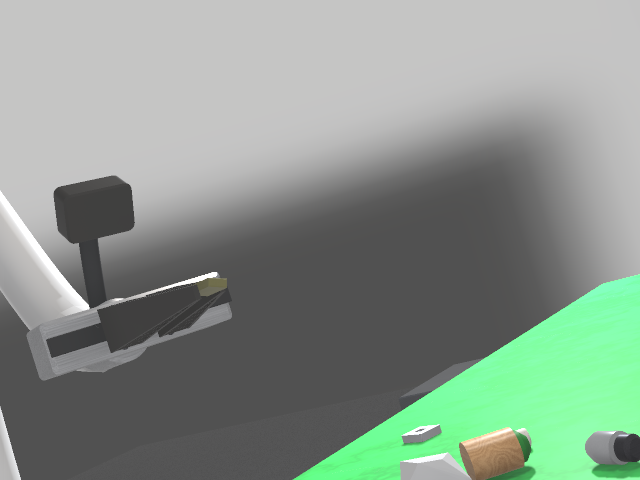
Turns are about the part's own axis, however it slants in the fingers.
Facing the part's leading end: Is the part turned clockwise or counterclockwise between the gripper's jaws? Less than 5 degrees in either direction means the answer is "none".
Clockwise

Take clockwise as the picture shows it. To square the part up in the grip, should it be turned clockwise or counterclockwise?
Counterclockwise

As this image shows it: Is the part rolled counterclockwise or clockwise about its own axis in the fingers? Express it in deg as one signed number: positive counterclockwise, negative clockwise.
-18.6

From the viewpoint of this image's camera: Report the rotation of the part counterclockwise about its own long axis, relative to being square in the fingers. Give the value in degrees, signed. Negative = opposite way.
-18.6
